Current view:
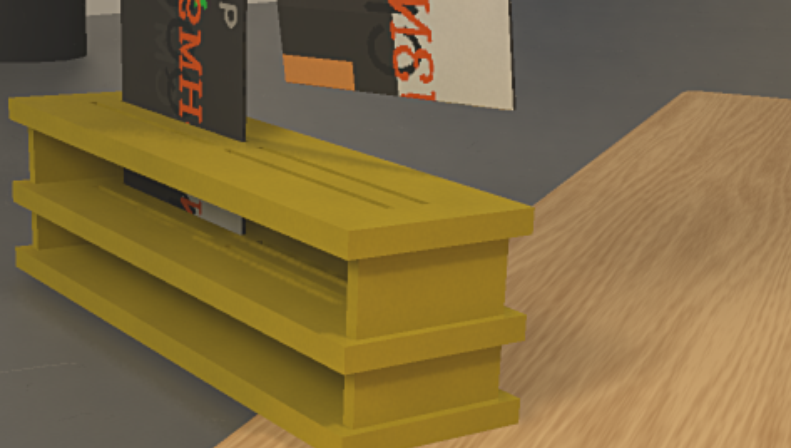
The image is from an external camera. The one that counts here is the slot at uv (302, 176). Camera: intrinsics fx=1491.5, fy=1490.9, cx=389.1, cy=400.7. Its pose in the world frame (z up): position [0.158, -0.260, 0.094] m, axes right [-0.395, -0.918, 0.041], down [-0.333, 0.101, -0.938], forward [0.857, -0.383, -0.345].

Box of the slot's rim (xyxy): [224, 150, 392, 207]
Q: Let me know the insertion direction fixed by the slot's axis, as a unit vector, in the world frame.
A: [0.00, 0.00, -1.00]
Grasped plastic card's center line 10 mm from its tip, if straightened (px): [396, 40]
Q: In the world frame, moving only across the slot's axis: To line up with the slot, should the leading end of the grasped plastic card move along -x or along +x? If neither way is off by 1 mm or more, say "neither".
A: -x
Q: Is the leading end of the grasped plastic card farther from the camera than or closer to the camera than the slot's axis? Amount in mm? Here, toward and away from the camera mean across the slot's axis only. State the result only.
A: Farther, 12.0 mm
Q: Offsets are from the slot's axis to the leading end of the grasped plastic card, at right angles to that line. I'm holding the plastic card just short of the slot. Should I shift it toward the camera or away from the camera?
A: I should shift it toward the camera.
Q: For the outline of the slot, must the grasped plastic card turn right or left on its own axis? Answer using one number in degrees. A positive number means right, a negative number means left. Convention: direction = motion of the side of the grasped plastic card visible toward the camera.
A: -15
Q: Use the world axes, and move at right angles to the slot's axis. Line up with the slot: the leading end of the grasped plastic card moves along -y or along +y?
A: +y
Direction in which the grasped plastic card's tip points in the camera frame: [0.08, 0.90, 0.43]
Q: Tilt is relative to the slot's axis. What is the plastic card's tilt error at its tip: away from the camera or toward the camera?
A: The tip is off by 5° away from the camera.
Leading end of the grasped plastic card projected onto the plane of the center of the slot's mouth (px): [391, 166]
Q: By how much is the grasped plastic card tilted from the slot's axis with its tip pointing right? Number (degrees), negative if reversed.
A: 7
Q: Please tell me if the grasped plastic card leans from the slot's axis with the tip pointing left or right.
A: Right
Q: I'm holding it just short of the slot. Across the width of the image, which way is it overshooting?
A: To the right.
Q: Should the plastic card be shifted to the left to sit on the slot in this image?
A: Yes
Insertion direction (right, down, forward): [-0.04, 0.94, 0.35]
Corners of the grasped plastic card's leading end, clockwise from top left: [291, 83], [294, 82], [509, 109], [506, 110]
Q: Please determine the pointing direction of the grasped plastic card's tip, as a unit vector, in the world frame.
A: [0.04, -0.15, -0.99]
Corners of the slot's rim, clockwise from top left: [224, 150], [232, 150], [392, 206], [383, 207]
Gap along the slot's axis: 13.2 mm
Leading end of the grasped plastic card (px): [394, 95]
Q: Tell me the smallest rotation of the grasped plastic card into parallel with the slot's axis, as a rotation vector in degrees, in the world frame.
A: [9, 2, 0]
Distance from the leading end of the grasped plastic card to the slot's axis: 20.2 mm
